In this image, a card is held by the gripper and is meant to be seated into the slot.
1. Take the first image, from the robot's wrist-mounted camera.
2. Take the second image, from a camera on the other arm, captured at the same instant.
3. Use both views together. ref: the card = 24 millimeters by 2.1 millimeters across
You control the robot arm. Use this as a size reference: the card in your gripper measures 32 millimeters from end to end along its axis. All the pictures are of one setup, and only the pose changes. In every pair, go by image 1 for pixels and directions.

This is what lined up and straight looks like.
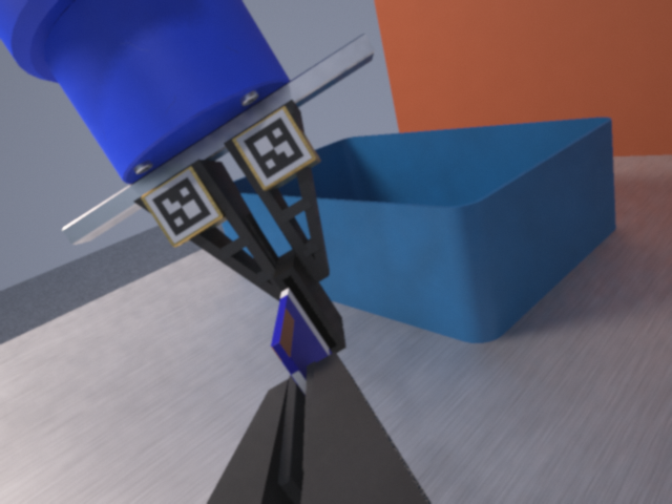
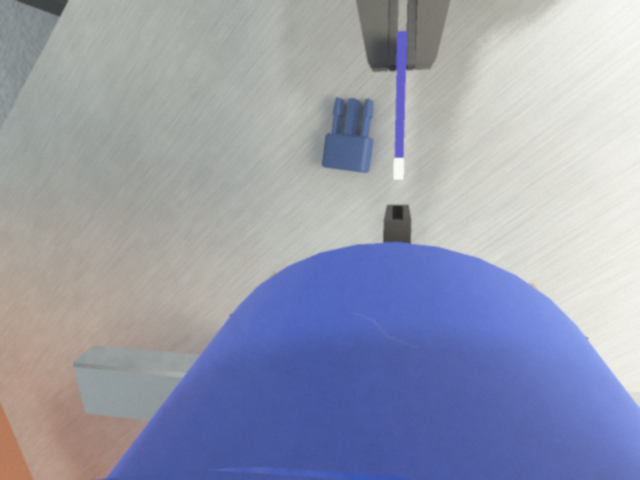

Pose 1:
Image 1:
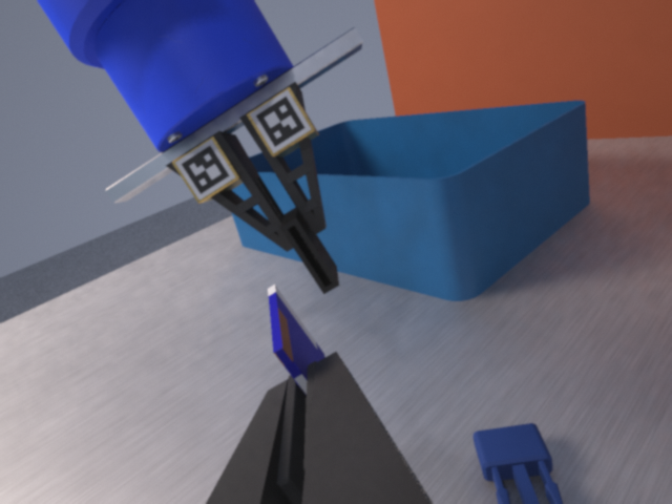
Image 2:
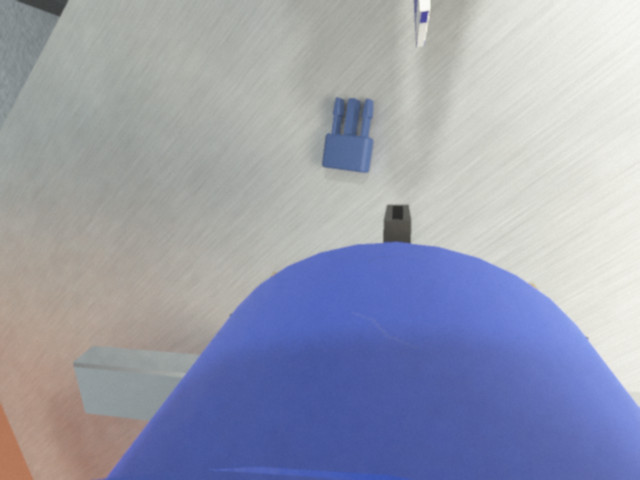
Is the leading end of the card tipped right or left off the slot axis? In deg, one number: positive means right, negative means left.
-7
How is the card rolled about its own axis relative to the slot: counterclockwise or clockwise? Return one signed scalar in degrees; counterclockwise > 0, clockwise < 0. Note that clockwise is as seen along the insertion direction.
0
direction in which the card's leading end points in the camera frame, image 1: [-0.15, -0.30, 0.94]
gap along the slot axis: 44.4 mm

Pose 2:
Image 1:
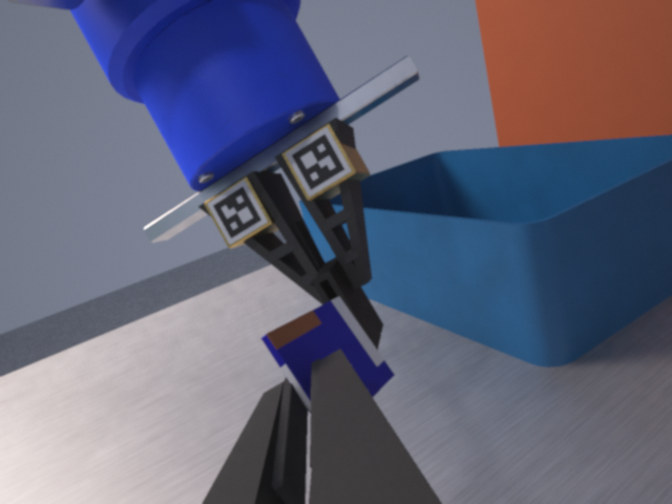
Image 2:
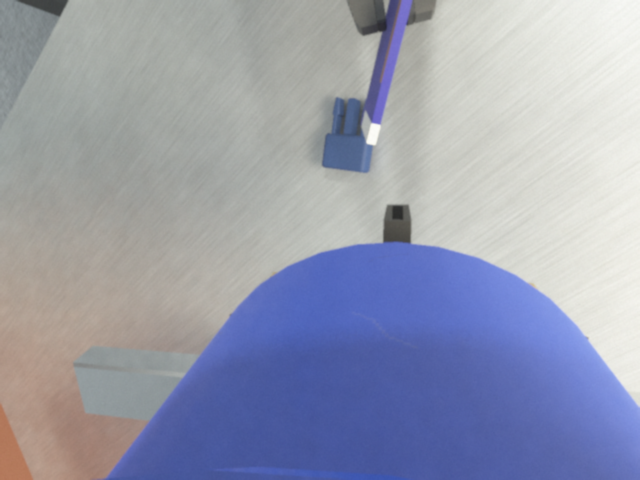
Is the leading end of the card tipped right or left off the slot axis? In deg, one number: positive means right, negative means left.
18
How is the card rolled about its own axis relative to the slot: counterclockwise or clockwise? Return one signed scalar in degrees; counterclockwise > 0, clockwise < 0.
10
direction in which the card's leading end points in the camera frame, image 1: [0.48, -0.15, 0.86]
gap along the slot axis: 20.2 mm

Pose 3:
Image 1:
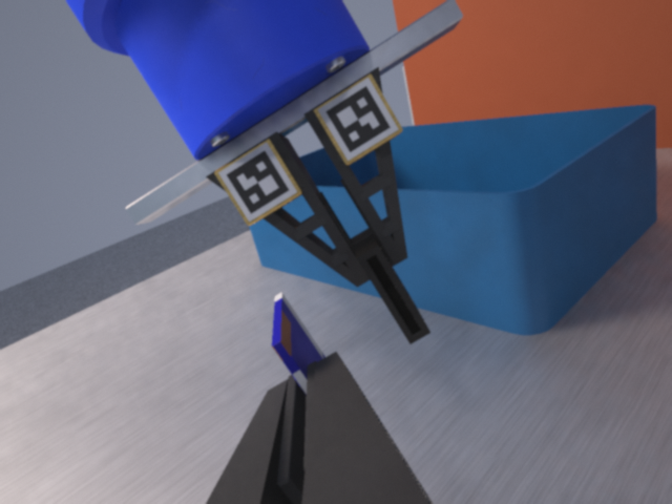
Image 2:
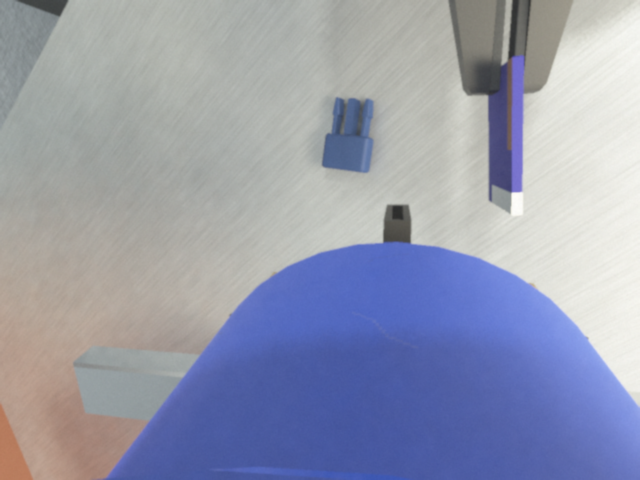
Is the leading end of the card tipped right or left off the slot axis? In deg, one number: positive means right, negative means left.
-4
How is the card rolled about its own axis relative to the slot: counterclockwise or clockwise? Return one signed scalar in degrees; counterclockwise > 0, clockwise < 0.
0
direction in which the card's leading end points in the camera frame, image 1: [-0.08, -0.20, 0.98]
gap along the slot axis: 2.2 mm
